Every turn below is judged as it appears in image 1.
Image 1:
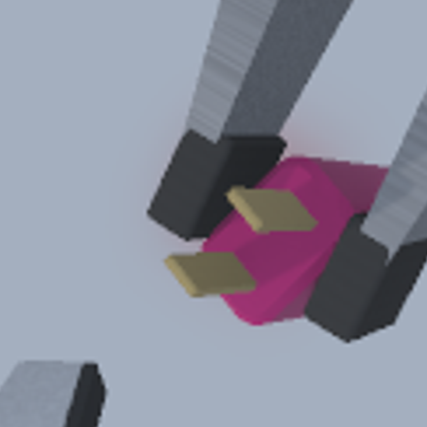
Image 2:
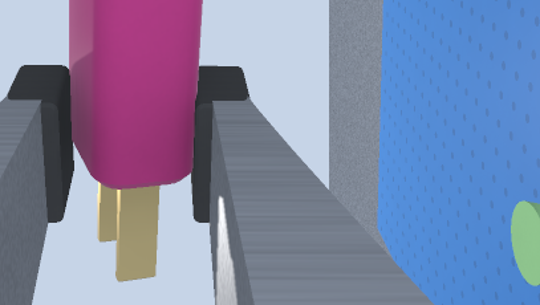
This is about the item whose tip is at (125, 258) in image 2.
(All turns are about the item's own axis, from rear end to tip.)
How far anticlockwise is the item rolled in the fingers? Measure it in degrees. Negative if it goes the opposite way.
-18

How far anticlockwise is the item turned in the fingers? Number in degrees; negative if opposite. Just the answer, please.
-18
